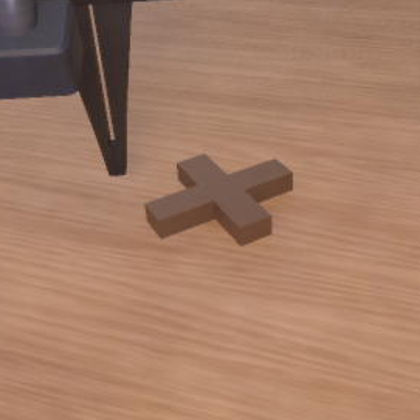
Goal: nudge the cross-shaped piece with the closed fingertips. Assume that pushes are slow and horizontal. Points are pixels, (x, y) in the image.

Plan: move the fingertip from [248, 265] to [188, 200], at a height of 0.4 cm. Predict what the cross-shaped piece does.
It slides, and turns clockwise by about 30° (seen from above).
